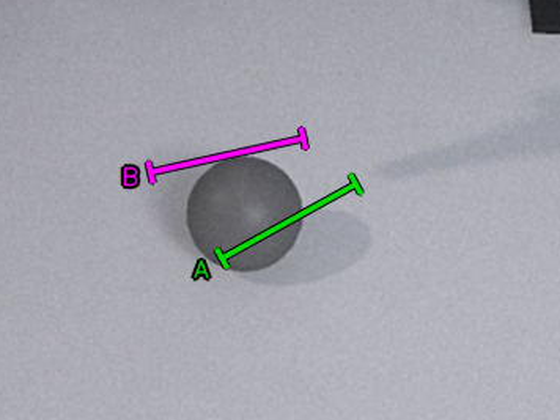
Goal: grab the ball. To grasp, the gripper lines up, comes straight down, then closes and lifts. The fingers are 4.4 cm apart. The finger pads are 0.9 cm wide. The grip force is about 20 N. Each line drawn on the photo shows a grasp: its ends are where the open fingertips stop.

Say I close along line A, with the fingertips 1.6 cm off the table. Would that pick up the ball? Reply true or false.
false
